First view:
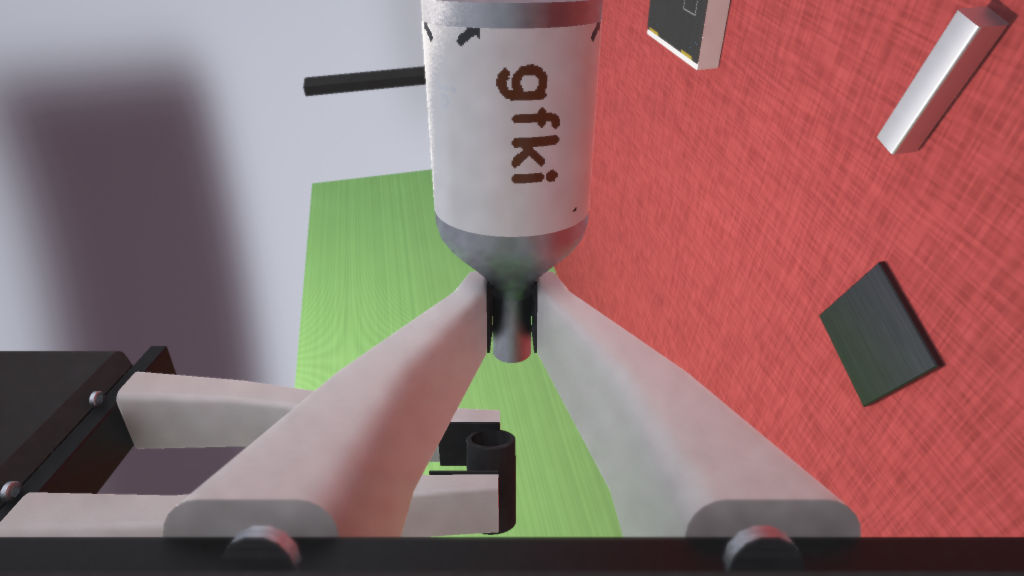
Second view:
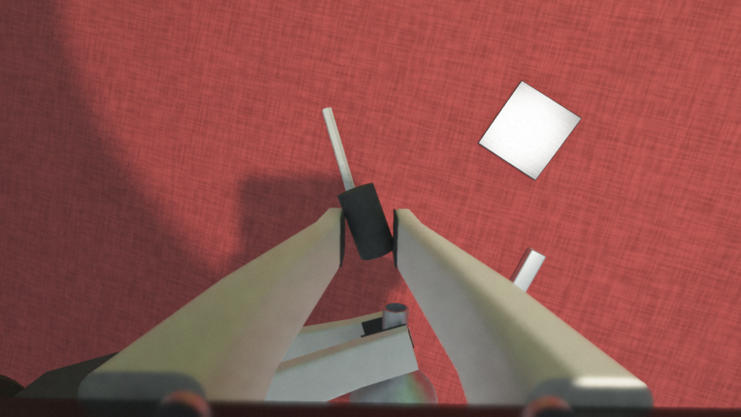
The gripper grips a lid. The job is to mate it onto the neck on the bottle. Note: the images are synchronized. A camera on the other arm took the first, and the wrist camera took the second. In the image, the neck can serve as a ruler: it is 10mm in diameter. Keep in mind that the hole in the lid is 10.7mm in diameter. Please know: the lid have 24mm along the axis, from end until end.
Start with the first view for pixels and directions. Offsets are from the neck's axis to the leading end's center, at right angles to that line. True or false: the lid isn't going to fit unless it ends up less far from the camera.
False
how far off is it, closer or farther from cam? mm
closer, 7.2 mm
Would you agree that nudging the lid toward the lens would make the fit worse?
Yes
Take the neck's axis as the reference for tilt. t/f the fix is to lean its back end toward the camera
false
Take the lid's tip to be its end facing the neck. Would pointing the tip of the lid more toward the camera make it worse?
No
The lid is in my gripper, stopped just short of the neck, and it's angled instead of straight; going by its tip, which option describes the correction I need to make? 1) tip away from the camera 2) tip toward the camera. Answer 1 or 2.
2
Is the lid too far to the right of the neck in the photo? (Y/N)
N
